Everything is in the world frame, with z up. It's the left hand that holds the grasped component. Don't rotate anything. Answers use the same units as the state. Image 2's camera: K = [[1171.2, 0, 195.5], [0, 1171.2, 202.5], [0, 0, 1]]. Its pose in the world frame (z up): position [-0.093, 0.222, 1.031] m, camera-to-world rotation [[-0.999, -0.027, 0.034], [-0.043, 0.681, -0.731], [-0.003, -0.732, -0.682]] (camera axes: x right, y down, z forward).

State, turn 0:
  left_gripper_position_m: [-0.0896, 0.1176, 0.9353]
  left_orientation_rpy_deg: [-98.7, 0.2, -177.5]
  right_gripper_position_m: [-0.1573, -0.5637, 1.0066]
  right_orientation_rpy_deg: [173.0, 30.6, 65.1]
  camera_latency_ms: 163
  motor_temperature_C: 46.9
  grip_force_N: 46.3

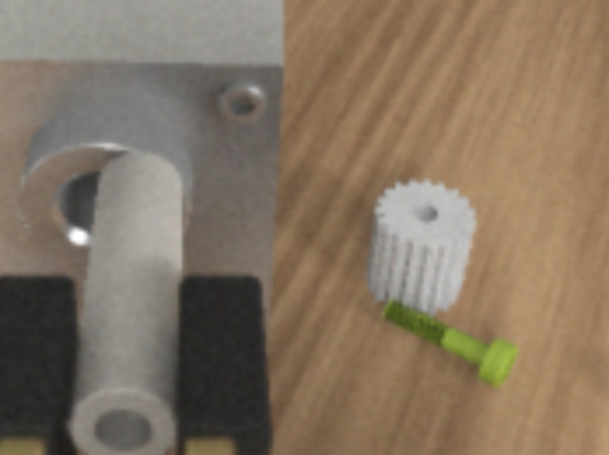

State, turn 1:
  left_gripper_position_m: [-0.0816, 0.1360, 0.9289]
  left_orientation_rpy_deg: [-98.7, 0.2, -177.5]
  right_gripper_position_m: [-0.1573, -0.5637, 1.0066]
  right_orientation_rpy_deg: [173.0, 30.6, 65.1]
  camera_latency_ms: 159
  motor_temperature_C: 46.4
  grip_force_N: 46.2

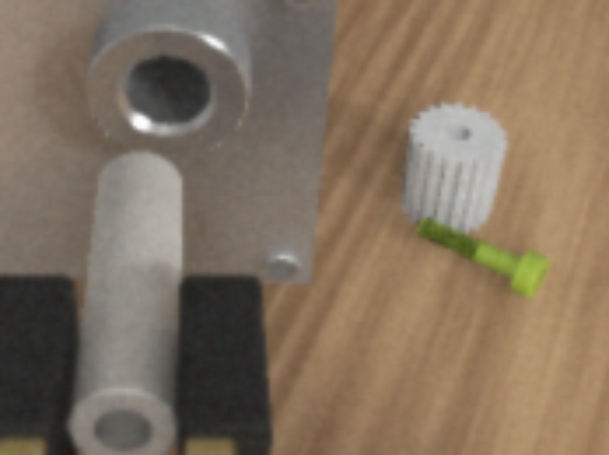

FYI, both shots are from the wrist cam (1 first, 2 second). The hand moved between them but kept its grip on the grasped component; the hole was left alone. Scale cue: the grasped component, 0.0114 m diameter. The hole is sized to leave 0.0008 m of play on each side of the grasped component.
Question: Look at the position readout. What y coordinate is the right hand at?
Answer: -0.5637
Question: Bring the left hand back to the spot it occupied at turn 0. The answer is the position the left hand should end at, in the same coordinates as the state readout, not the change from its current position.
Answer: [-0.0896, 0.1176, 0.9353]
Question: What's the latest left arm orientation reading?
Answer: [-98.7, 0.2, -177.5]
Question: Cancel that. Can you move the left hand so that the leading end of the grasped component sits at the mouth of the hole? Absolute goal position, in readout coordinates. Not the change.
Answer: [-0.0839, 0.1147, 0.9281]
